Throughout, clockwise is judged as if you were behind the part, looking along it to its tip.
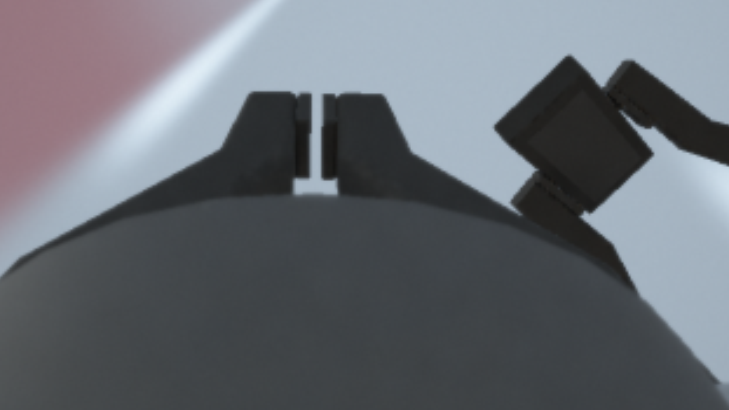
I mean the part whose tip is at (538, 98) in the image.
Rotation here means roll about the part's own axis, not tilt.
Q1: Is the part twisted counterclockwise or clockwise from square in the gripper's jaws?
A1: Counterclockwise
